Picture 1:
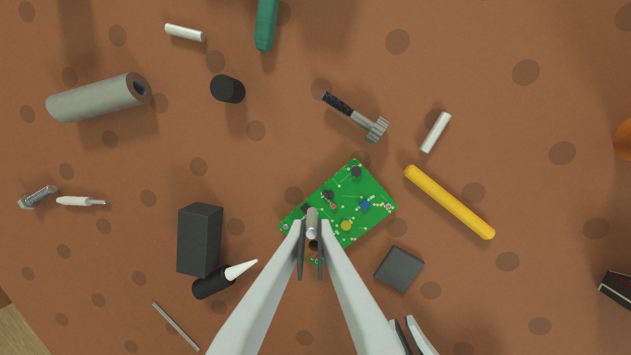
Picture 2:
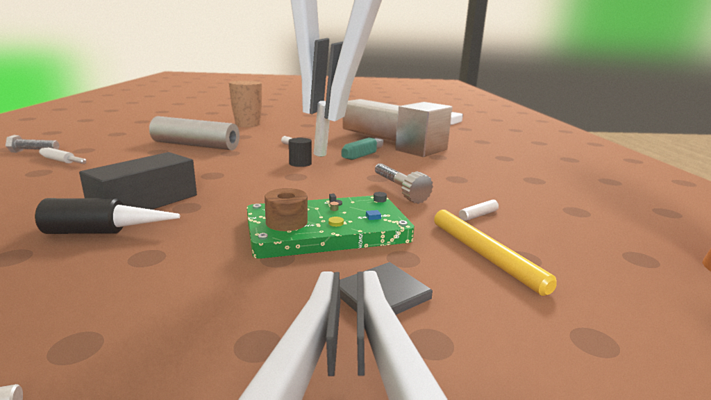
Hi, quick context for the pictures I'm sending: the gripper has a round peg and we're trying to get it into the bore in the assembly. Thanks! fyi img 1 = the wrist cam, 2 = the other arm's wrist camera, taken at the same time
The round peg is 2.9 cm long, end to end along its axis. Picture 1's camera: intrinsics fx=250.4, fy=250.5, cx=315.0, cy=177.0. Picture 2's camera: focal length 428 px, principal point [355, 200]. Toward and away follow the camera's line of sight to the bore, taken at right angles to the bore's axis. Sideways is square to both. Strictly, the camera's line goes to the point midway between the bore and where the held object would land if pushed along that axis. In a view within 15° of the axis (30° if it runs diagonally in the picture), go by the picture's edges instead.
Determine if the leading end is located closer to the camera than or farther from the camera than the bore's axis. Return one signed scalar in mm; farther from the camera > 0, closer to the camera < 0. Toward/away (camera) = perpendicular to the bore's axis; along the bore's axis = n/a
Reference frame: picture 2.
25.5

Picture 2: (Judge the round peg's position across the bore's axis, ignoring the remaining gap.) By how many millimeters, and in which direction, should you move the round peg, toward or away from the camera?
25.5 mm toward the camera

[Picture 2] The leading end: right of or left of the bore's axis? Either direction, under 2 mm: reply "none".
Right

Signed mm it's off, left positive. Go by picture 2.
-17.9 mm

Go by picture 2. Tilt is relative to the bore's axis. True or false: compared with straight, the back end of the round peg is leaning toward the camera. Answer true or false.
true

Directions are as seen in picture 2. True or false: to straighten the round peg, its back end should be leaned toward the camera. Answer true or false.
false

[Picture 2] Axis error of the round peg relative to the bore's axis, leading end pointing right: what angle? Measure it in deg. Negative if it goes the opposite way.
-4.1
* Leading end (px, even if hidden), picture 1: [312, 211]
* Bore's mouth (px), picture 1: [314, 245]
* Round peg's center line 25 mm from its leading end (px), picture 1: [311, 230]
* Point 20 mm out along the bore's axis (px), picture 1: [309, 259]
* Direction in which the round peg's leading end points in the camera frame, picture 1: [0.01, -0.28, 0.96]
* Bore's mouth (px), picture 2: [286, 195]
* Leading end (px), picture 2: [319, 154]
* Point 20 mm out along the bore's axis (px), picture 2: [285, 156]
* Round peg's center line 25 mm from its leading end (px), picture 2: [323, 110]
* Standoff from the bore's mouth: 14.0 mm
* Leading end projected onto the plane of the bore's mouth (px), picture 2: [319, 178]
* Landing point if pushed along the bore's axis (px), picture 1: [315, 205]
